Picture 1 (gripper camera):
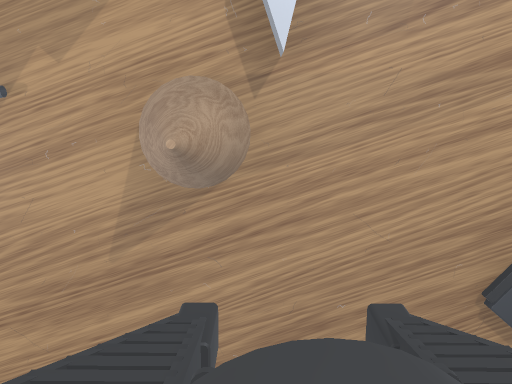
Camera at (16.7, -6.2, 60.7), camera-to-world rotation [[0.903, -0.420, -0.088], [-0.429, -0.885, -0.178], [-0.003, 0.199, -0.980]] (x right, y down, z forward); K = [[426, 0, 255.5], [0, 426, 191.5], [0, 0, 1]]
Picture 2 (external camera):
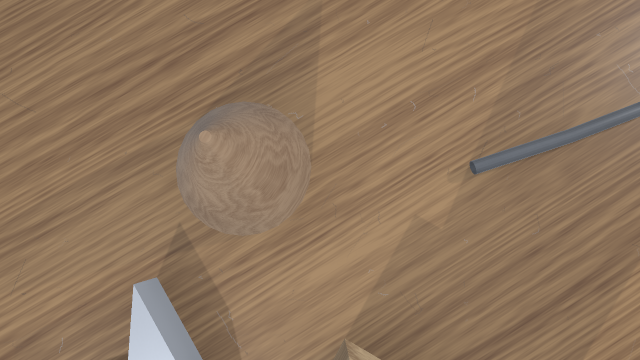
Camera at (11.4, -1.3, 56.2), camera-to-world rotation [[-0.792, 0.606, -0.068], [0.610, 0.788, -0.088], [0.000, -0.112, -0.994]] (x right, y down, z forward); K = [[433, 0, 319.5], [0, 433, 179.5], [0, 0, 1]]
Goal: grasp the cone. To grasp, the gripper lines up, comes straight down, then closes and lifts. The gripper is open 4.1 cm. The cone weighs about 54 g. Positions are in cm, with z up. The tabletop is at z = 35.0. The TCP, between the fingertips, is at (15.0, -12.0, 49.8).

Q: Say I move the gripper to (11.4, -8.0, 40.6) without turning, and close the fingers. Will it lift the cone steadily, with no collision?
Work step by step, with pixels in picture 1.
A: Open fingertips: (132, 188) and (217, 188)
Their height above the table: 5.6 cm
Way in: clear.
Between the pads: nothing. They close 0.8 cm to the side of it.
Answer: No
